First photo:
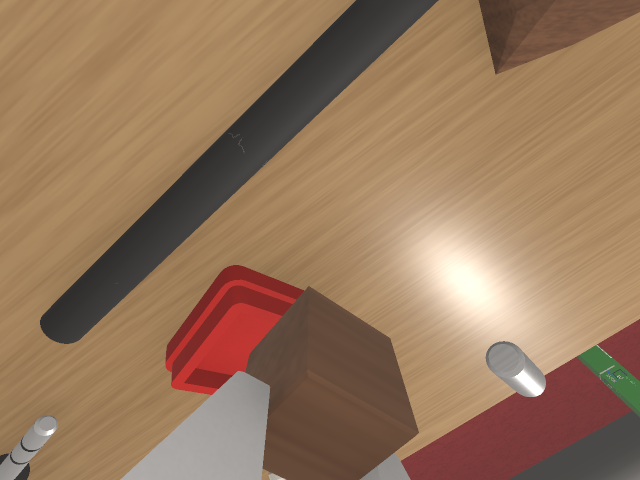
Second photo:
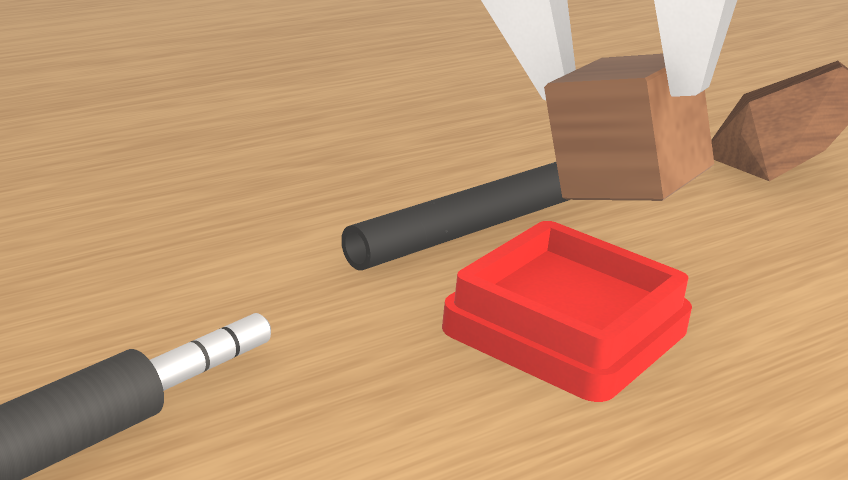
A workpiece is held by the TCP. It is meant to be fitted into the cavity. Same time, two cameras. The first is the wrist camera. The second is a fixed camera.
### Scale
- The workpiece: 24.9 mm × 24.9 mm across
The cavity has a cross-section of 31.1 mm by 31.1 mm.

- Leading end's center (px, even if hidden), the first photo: [319, 344]
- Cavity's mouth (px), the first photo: [257, 360]
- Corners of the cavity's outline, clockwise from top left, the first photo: [240, 312], [325, 339], [270, 397], [183, 383]
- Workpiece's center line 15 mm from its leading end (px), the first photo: [320, 393]
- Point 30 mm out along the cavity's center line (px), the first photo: [275, 467]
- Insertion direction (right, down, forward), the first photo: [-0.27, -0.56, 0.79]
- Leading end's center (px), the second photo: [639, 183]
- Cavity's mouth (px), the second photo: [574, 275]
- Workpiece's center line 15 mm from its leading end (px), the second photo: [629, 118]
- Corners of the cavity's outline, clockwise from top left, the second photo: [473, 275], [550, 227], [672, 275], [601, 330]
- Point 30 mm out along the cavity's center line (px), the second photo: [595, 146]
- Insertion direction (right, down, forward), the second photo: [-0.08, 0.88, 0.46]
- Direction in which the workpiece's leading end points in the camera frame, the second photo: [0.19, 0.94, 0.28]
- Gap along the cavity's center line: 13.6 mm
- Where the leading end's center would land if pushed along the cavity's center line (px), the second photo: [629, 237]
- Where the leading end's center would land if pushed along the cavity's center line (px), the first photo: [305, 305]
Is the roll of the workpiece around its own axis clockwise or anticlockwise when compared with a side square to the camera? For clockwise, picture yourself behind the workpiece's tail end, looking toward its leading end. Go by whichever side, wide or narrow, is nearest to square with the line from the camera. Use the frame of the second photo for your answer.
Clockwise
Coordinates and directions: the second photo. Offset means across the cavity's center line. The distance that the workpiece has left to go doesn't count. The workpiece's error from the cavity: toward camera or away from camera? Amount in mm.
Away from camera, 22.5 mm.
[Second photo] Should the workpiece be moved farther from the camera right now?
No
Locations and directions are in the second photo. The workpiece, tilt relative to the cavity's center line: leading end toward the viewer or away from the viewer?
Toward
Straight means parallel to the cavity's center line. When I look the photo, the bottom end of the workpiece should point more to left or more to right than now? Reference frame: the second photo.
left
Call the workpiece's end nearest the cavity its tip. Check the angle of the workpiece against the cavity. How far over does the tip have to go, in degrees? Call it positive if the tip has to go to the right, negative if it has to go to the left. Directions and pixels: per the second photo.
-18°
